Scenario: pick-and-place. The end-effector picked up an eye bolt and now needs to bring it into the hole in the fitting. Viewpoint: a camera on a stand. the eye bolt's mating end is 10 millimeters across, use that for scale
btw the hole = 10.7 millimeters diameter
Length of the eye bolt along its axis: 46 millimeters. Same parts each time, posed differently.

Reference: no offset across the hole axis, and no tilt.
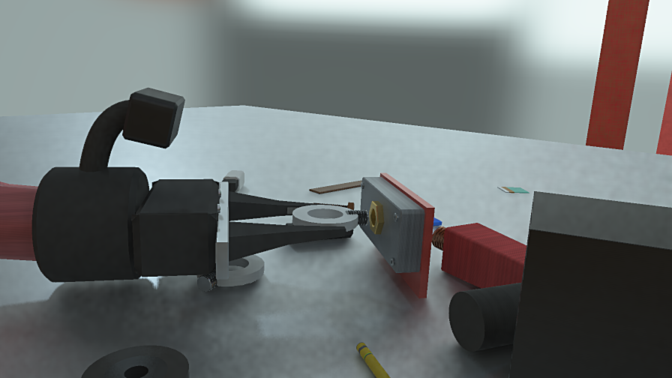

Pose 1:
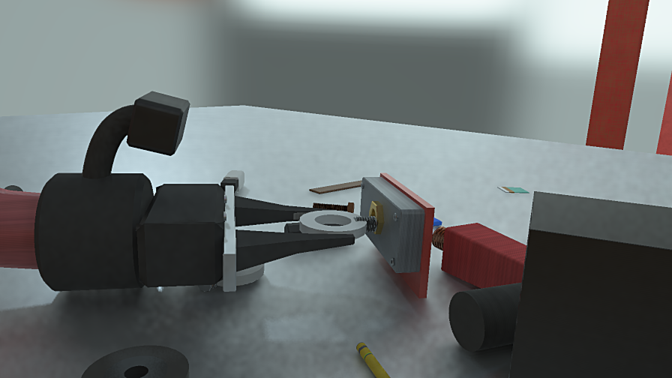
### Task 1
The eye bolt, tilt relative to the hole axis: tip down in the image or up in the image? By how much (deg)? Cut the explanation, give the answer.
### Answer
0 deg
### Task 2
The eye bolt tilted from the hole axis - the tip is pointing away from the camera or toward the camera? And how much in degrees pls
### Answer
0 deg
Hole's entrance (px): (373,217)
